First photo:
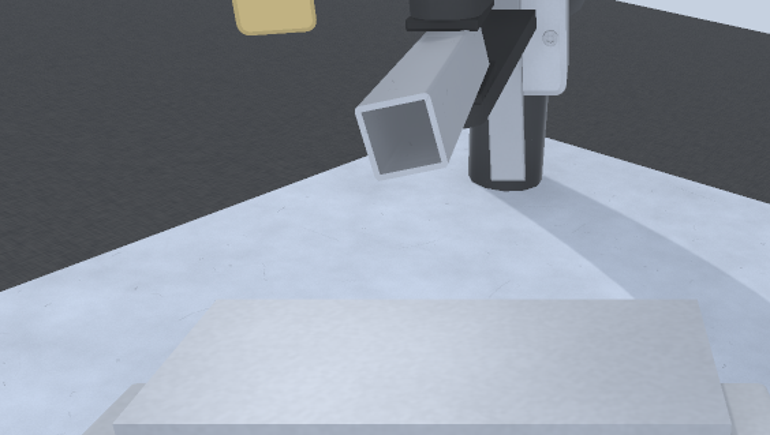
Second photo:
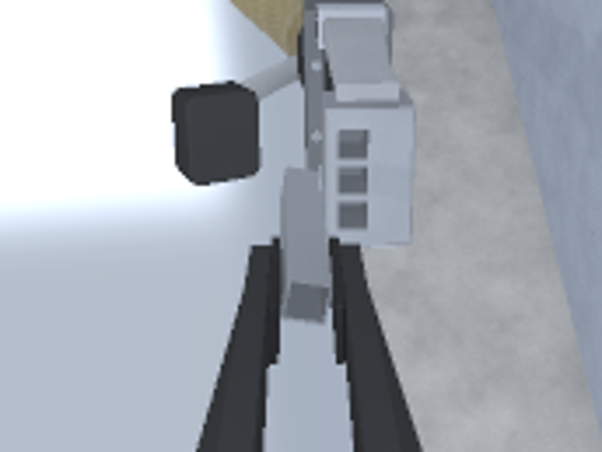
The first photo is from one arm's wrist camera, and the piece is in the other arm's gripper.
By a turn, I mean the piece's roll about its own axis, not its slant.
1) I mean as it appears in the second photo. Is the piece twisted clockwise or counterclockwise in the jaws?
clockwise

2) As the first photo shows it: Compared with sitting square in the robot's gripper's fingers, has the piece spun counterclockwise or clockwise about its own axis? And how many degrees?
11 degrees counterclockwise

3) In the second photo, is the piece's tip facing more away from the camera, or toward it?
away
